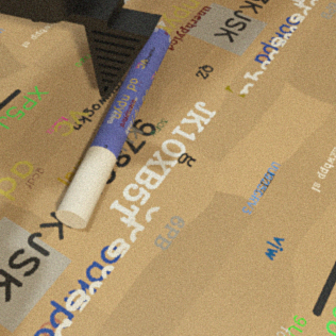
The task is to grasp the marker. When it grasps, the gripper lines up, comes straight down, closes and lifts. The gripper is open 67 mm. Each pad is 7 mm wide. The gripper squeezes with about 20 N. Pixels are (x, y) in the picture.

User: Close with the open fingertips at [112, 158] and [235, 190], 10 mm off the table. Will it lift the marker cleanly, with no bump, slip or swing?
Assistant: No.
